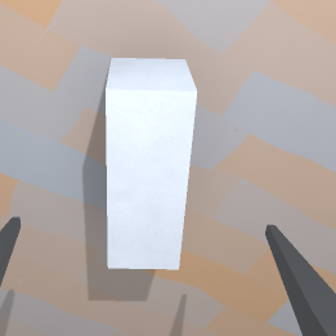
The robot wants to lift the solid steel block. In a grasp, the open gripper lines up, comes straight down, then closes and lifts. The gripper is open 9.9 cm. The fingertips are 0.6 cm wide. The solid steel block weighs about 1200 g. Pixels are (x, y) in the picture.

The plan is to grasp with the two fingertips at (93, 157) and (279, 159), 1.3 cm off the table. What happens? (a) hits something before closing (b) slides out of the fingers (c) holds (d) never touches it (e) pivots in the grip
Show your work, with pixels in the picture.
Way in: clear.
The fingers overlap it by 2.7 cm from their tips.
Width at the pads: 3.7 cm
Once gripped, the pads press on it head-on.
Weight: about 1200 g
Center of mass: (145, 165), 0.1 cm horizontally from the middle of where it's gripped
The pads can hold that.
Answer: c
